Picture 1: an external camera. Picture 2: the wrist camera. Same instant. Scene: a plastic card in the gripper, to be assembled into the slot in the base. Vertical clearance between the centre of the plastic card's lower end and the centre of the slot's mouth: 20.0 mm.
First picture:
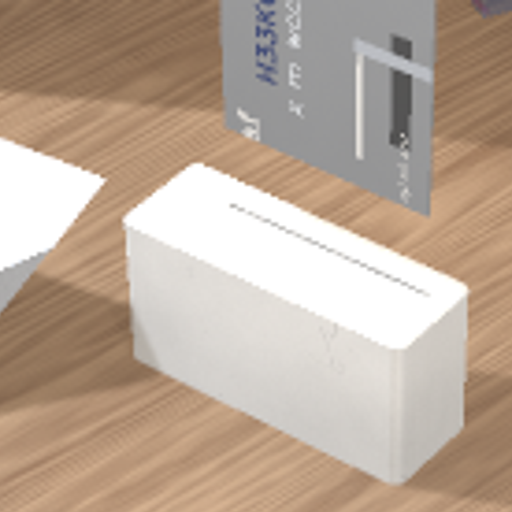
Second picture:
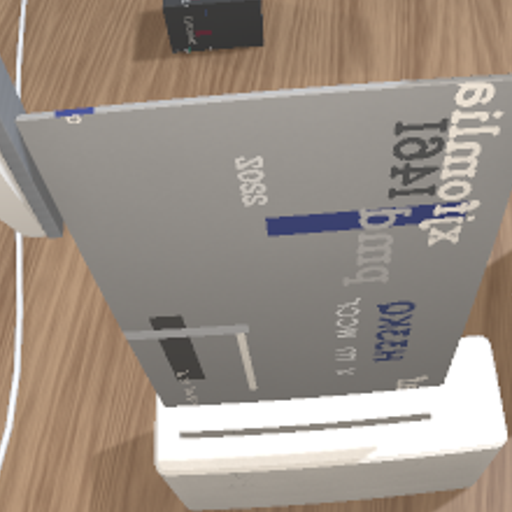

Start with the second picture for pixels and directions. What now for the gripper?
It's lined up and straight, so push it straight in.

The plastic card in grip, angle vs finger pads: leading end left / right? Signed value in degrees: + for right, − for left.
0

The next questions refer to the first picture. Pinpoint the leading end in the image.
[325, 171]

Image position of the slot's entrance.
[326, 248]

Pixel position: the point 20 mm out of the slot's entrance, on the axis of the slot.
[326, 171]

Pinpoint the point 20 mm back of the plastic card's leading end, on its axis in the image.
[325, 89]

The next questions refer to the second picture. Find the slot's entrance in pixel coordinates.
[305, 427]

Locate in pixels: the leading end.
[303, 396]

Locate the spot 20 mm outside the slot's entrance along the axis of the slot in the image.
[303, 397]

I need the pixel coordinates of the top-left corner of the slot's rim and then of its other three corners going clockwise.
[182, 432], [427, 412], [428, 419], [183, 438]

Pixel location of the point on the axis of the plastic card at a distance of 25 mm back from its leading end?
[299, 345]

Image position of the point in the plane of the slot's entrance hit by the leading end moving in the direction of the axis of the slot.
[306, 427]

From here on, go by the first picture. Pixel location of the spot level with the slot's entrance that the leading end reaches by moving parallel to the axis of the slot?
[326, 248]
